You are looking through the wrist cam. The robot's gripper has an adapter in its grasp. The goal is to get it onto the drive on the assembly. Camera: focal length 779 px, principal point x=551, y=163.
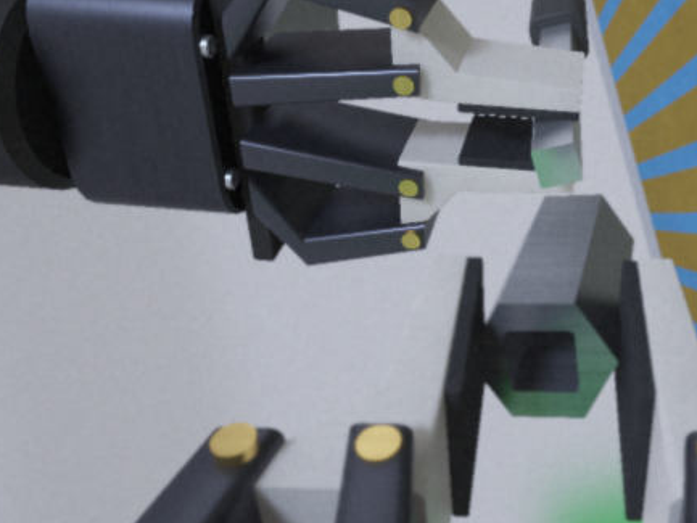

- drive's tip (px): x=557, y=166
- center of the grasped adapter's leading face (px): x=577, y=240
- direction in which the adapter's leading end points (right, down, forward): [0.15, -0.33, 0.93]
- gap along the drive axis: 24.7 mm
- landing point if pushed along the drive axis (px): x=575, y=175
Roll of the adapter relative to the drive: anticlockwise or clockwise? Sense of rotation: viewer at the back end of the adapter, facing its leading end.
clockwise
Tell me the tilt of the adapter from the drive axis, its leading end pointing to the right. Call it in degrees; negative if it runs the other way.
8
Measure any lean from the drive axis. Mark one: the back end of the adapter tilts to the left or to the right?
left
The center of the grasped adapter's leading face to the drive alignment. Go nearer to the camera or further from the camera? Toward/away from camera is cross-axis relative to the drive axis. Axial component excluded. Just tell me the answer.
nearer
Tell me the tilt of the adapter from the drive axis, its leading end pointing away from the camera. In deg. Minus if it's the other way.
9
